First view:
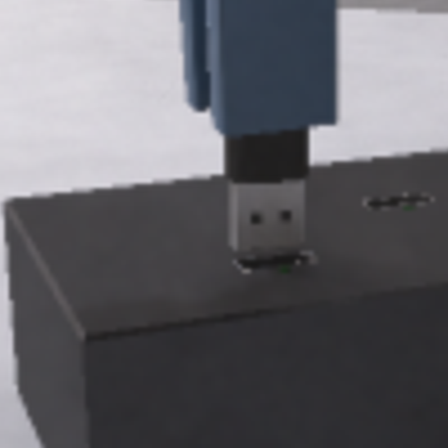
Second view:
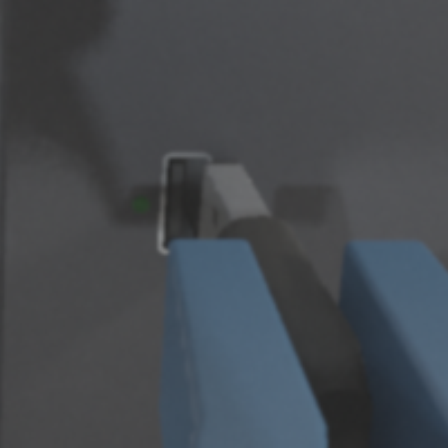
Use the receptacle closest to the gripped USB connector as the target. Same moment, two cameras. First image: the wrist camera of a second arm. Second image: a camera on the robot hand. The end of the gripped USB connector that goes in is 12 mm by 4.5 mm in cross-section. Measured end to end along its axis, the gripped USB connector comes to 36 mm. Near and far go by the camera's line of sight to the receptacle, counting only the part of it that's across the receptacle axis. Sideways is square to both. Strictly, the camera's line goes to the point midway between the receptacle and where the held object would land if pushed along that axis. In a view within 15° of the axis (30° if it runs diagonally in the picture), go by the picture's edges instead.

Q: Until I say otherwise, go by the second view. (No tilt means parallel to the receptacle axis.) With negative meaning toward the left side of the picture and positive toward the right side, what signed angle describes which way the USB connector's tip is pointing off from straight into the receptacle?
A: -3°

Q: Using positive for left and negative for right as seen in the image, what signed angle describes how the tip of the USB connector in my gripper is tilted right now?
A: 3°

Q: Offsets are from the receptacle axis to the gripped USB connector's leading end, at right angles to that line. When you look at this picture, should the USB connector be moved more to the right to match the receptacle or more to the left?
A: left

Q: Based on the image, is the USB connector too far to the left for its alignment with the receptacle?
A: No

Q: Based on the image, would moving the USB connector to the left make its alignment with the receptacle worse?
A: No

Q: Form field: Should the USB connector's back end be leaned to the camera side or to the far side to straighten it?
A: The back end should be leaned 4° to the camera side.

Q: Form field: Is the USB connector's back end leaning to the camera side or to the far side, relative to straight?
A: The back end leans 4° to the far side.
